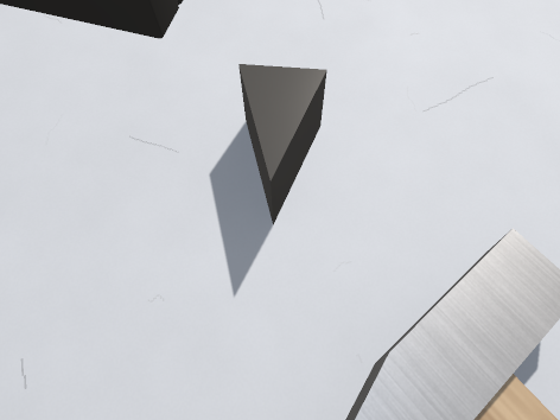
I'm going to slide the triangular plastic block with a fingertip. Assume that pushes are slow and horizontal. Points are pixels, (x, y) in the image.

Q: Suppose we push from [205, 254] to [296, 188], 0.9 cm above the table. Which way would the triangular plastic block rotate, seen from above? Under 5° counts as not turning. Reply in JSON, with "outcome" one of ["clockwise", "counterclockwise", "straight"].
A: {"outcome": "counterclockwise"}

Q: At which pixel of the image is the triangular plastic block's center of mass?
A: [279, 130]
